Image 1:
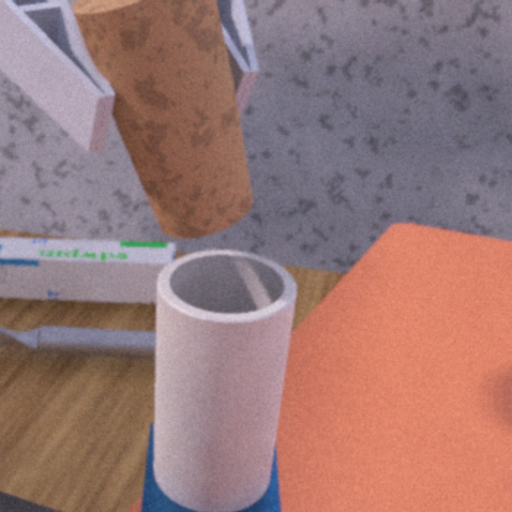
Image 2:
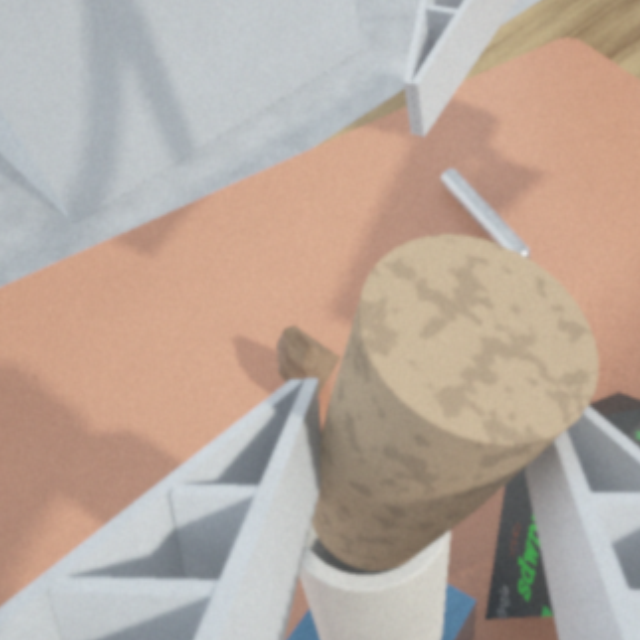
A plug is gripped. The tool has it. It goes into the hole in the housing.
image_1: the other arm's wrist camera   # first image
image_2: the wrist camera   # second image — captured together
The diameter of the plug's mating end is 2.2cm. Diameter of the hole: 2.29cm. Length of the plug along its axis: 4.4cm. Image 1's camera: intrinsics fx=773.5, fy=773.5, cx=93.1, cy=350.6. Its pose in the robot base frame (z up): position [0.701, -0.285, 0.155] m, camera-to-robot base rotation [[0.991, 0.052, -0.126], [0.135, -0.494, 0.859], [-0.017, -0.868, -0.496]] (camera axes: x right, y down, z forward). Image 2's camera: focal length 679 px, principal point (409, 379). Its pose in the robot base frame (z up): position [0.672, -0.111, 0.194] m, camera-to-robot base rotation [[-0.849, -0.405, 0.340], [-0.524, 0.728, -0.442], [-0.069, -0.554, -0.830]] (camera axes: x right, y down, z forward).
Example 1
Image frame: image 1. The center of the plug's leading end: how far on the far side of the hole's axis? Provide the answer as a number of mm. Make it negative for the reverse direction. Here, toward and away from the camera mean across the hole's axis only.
+4.5
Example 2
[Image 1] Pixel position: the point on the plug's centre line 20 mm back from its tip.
(177, 117)
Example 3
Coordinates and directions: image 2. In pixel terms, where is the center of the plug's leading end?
(373, 505)
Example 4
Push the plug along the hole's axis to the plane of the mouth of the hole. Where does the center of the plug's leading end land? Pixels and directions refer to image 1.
(202, 269)
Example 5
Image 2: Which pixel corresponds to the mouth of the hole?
(368, 509)
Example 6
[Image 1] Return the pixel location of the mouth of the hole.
(226, 282)
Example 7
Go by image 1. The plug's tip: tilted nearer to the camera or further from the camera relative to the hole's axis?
Further
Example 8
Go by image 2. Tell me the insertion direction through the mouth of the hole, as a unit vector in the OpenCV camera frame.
[0.01, 0.63, 0.77]
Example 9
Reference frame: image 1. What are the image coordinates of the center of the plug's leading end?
(205, 211)
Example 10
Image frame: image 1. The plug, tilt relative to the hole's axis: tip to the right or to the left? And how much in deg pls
17.3 degrees right
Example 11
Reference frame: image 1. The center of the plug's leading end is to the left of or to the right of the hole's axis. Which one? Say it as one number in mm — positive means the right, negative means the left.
-5.0
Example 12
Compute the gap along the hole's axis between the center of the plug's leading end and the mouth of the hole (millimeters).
13.2
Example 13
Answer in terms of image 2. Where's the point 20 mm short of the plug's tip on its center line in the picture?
(411, 444)
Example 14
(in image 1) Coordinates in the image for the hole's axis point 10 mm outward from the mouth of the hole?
(229, 238)
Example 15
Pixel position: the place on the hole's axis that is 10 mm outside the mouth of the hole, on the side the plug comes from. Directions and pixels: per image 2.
(364, 477)
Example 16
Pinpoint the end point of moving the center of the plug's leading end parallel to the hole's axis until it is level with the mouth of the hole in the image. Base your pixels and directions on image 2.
(377, 546)
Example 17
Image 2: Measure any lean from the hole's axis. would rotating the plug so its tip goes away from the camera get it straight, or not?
no
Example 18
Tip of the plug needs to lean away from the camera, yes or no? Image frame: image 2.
No
